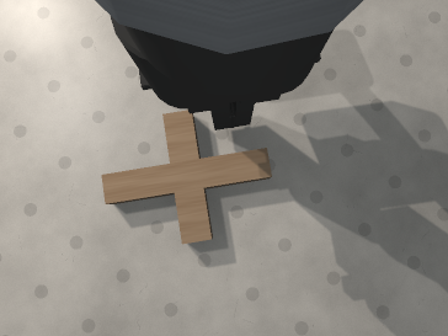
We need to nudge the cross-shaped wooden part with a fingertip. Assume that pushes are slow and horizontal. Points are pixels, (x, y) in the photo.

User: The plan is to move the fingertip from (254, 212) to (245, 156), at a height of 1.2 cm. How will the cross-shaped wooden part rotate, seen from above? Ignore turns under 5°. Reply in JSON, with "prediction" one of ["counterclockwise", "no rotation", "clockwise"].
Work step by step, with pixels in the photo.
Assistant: In the photo, it goes mostly up.
The center of mass is at (188, 176).
The push's line passes right of the center of mass.
Pushing up, right of the center of mass, turns it counterclockwise.
Answer: {"prediction": "counterclockwise"}
